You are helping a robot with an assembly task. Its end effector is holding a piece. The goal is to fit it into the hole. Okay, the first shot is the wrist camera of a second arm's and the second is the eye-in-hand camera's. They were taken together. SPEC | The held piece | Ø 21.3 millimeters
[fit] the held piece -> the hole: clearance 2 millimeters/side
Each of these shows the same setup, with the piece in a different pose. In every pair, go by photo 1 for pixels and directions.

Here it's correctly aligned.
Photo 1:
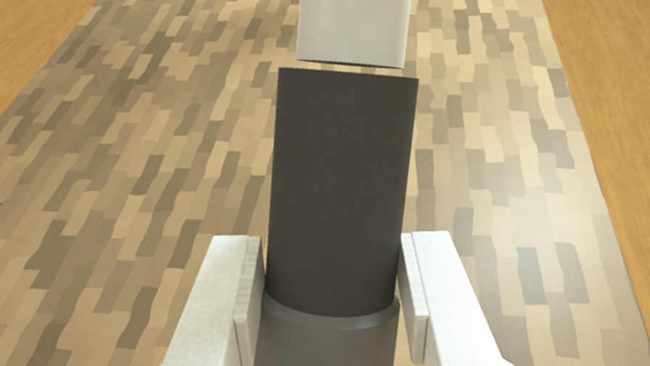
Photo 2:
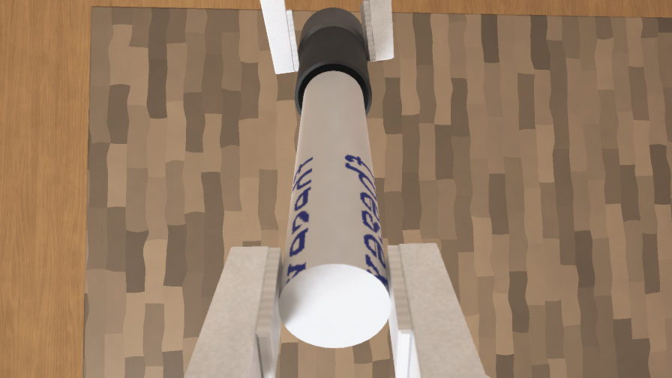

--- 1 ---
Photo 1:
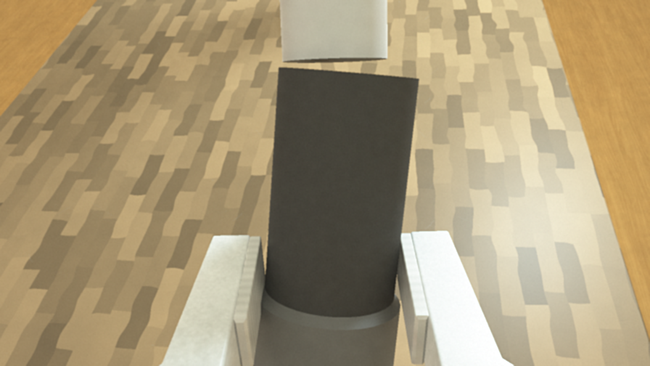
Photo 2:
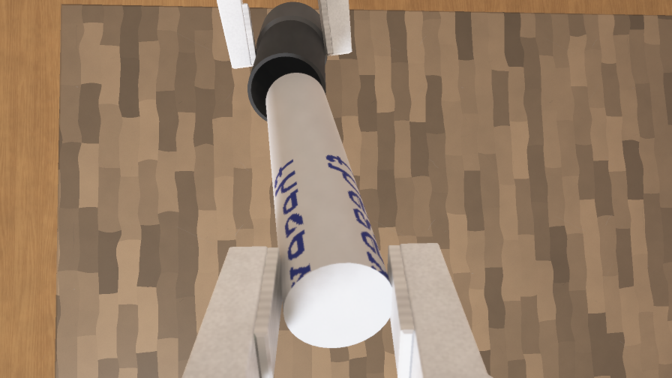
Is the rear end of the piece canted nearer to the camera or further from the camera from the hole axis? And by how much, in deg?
0.3° further
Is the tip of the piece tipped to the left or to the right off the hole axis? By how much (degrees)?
6.3° right
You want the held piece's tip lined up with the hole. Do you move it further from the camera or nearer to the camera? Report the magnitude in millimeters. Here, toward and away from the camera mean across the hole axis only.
3.3 mm nearer
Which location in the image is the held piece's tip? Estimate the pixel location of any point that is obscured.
(334, 60)
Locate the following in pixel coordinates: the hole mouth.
(348, 73)
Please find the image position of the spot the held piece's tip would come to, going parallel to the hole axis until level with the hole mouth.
(333, 72)
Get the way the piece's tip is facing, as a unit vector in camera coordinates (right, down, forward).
[0.03, 0.98, 0.18]
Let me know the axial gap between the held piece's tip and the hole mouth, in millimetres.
2.3

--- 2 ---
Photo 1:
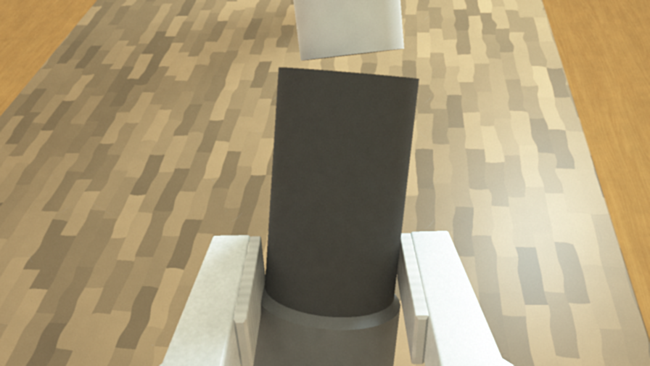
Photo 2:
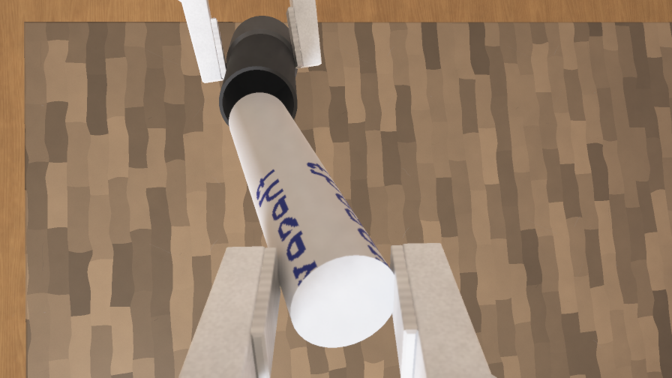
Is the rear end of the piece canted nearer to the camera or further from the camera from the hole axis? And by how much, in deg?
2.2° nearer
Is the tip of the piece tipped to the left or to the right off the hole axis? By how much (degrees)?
11.1° right
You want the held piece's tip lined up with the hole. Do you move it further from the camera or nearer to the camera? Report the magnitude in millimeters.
5.0 mm nearer
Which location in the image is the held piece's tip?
(351, 54)
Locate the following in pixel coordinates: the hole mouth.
(348, 73)
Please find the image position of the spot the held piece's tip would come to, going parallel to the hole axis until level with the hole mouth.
(350, 73)
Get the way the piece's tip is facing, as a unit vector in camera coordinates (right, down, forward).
[0.11, 0.97, 0.22]
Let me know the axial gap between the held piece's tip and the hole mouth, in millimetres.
3.8

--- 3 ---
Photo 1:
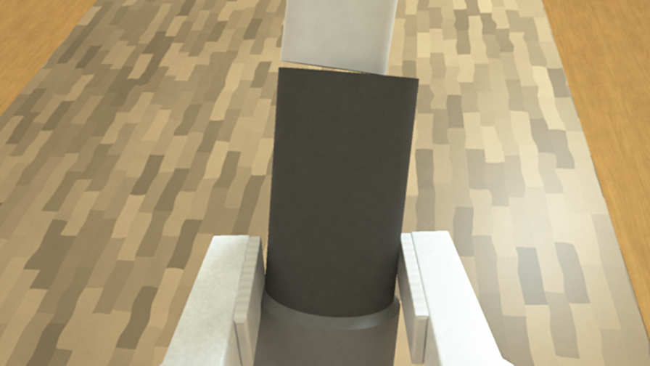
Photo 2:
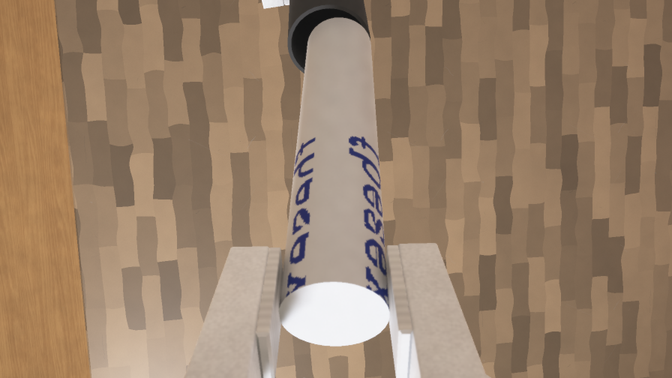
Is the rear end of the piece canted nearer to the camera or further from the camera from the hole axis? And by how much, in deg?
0.6° nearer
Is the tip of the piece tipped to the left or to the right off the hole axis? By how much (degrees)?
3.2° left
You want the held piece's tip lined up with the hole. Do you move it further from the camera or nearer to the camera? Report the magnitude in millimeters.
1.0 mm nearer
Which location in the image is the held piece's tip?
(332, 68)
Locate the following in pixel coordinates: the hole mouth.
(348, 73)
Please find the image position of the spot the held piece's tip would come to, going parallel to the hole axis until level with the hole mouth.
(332, 71)
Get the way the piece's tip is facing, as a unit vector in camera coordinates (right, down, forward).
[-0.14, 0.97, 0.20]
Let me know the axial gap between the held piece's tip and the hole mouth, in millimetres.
0.7

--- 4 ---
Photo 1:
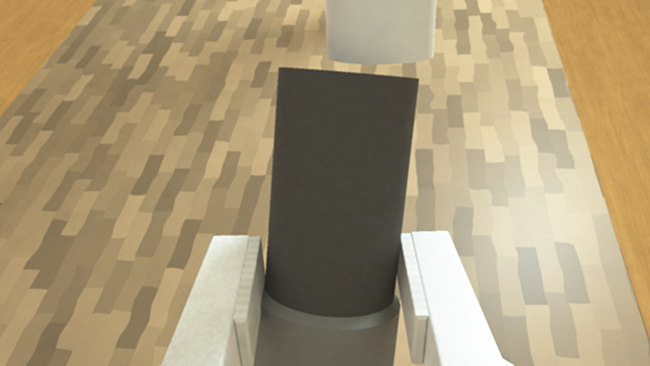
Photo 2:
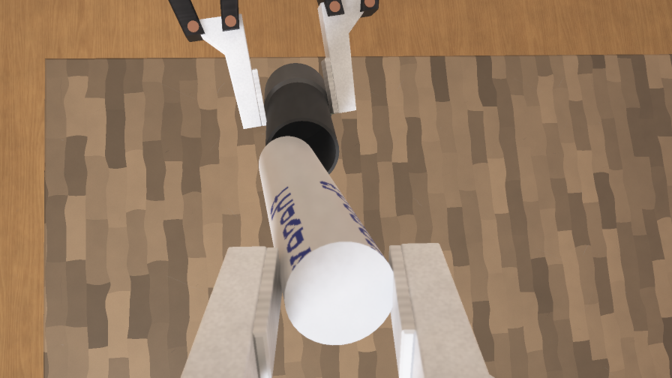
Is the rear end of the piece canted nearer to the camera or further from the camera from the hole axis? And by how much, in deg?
10.8° nearer
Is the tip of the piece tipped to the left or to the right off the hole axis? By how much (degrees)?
5.3° right
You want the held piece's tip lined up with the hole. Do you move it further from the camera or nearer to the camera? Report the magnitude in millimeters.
2.5 mm nearer
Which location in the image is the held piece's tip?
(379, 56)
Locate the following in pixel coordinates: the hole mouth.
(348, 73)
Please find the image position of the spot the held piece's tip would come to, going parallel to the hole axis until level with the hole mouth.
(377, 75)
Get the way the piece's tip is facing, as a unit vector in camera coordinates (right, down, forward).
[0.02, 0.93, 0.37]
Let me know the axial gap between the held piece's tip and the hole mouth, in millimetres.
3.9

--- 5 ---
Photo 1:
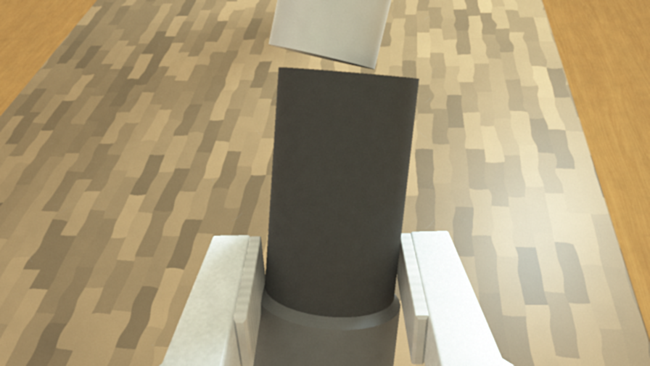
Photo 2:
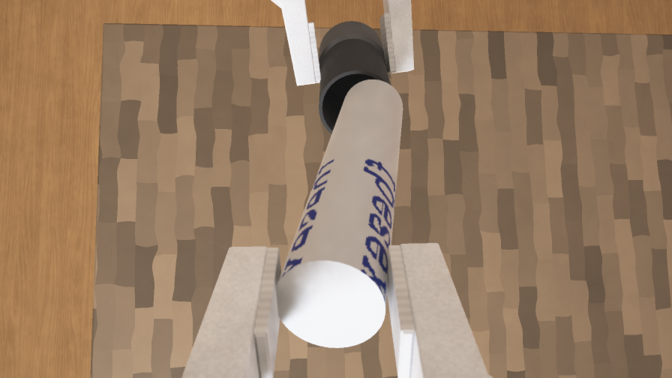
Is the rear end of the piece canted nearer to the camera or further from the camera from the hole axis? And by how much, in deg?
0.6° nearer
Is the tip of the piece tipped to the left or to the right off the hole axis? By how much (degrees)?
8.2° left
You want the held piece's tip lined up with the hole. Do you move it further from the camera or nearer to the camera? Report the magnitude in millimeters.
0.3 mm further
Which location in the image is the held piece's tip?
(321, 57)
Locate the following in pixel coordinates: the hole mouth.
(348, 73)
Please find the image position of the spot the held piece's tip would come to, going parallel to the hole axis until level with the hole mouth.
(320, 70)
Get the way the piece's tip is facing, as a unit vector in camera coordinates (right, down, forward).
[-0.22, 0.95, 0.20]
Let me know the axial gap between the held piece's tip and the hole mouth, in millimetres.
2.6
